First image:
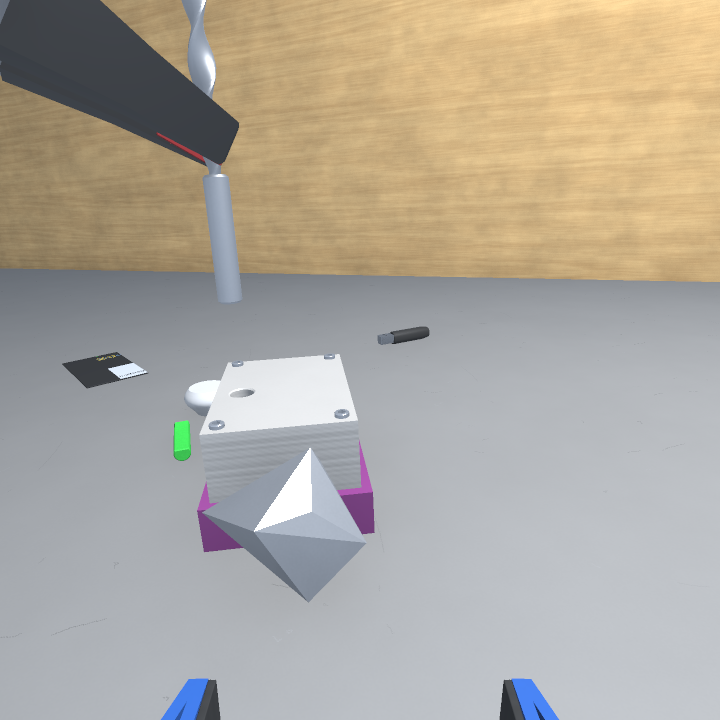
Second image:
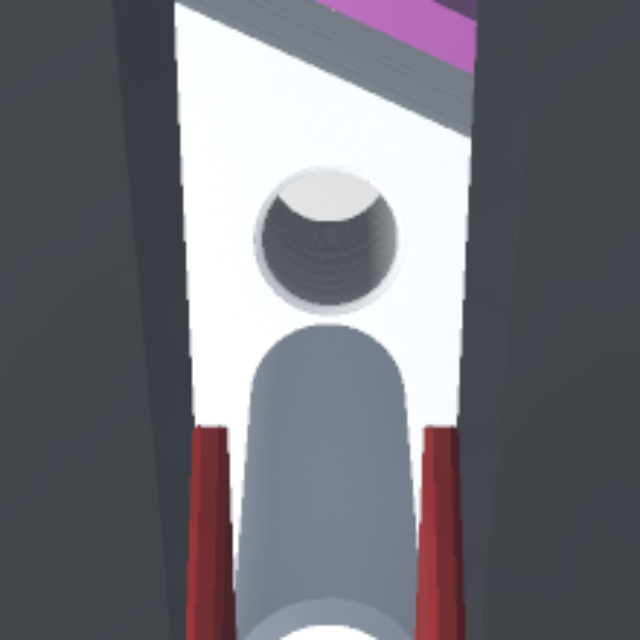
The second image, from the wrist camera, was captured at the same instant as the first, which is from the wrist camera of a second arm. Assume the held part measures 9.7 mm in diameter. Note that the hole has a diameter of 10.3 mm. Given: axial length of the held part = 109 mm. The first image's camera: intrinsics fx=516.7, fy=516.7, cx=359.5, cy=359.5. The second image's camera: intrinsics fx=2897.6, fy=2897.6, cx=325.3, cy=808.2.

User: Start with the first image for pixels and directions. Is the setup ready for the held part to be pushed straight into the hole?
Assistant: Yes. It's lined up and straight, so guide it straight in.
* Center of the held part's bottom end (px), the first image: (230, 302)
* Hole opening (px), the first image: (241, 392)
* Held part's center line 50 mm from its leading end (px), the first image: (214, 172)
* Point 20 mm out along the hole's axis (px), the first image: (236, 348)
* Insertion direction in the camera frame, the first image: [0.04, 0.95, 0.31]
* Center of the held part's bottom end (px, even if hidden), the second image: (327, 394)
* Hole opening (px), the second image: (329, 241)
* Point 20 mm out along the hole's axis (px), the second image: (330, 312)
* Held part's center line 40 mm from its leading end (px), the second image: (328, 629)
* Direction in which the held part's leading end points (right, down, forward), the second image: [0.00, -0.43, 0.90]
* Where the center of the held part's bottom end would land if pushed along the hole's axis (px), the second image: (326, 239)
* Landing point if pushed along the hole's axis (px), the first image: (241, 392)
